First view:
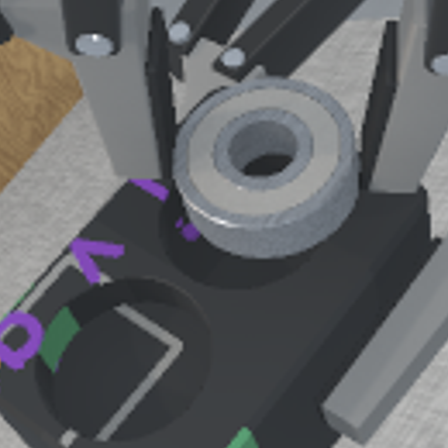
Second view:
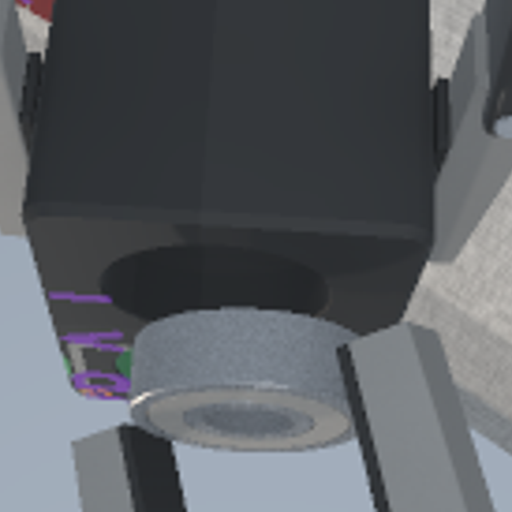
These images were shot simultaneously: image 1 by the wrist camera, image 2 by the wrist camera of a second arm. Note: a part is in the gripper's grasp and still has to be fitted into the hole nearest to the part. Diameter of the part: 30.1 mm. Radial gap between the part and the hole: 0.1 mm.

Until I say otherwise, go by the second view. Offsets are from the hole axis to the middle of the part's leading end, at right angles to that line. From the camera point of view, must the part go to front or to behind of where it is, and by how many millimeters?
To behind, 3.6 mm

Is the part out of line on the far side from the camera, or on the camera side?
On the camera side, 3.6 mm.

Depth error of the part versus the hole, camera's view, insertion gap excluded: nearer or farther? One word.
nearer

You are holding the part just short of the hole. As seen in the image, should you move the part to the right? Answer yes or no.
No
